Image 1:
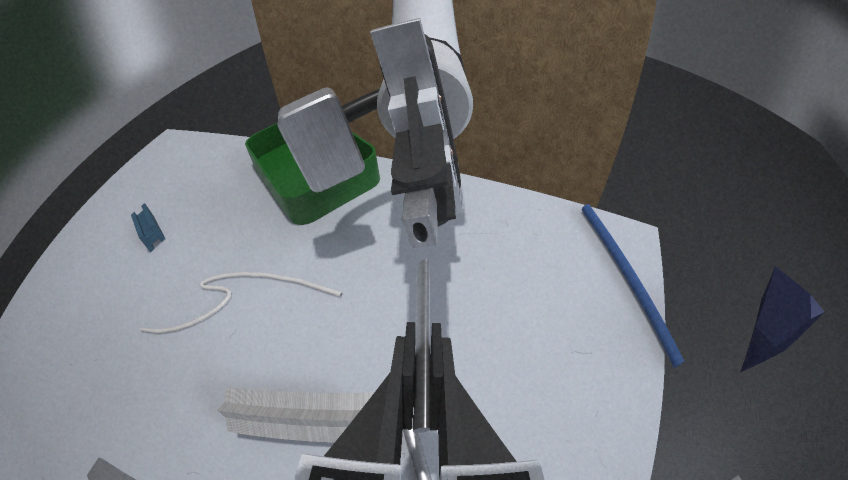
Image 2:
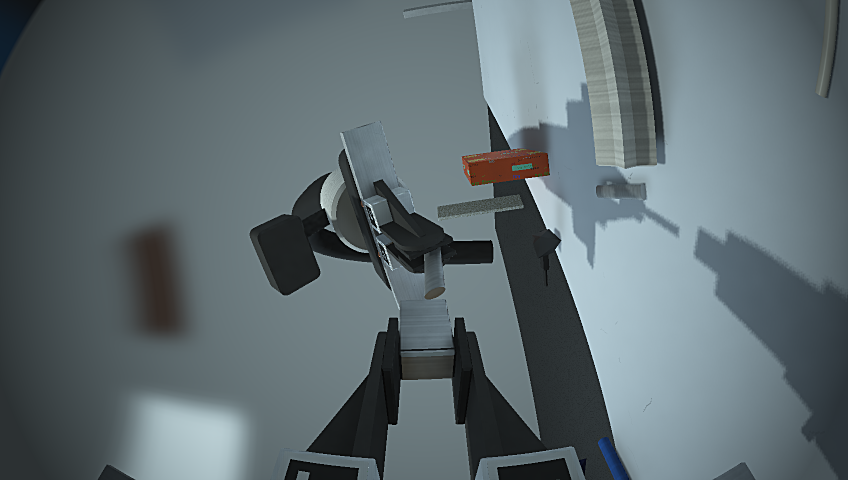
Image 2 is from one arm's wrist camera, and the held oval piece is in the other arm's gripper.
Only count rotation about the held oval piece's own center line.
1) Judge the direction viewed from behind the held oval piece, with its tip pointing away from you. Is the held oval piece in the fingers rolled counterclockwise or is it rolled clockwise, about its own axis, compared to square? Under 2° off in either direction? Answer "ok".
Clockwise
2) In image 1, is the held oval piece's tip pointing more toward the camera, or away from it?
Away
